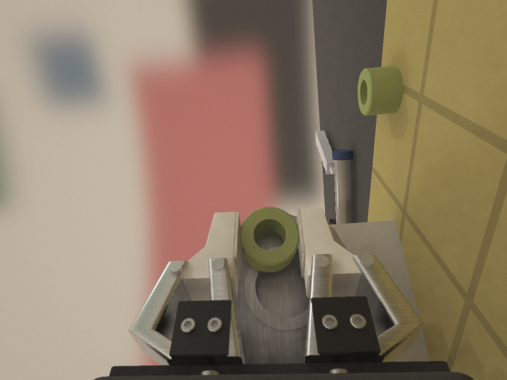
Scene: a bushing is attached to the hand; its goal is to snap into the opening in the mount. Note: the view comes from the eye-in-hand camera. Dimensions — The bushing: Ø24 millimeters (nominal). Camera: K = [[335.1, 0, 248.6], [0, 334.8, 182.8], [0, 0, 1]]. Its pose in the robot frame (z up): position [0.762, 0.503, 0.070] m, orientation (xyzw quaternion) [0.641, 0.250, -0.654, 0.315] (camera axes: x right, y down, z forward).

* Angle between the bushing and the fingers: 68°
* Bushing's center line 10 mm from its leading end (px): (269, 238)
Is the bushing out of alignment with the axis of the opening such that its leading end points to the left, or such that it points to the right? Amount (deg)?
2° left
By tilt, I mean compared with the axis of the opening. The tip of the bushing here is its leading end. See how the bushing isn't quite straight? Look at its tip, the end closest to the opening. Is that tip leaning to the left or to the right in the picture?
Left
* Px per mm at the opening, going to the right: 2.4
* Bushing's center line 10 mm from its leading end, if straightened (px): (268, 238)
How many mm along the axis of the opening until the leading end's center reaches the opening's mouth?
Can't tell exactly from nearly end-on: probably 0 to 12 mm. A side view would settle it.
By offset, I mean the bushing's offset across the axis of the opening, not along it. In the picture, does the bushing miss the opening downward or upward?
It misses upward in the picture.
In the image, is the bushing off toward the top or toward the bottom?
Top
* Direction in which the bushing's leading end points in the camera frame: [0.04, 0.42, 0.91]
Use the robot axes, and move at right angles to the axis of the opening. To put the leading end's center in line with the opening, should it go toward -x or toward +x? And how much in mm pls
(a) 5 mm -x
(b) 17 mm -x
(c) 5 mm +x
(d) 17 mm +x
d
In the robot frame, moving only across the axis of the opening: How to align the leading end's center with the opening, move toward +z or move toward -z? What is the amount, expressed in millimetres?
5 mm -z
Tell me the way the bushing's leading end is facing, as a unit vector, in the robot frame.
[-0.31, -0.95, 0.04]
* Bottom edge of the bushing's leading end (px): (269, 272)
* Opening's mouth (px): (284, 286)
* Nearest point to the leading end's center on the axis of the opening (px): (285, 285)
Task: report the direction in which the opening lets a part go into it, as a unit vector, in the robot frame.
[-0.30, -0.95, 0.00]
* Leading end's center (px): (269, 244)
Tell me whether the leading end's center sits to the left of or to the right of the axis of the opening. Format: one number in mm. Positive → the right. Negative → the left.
-6
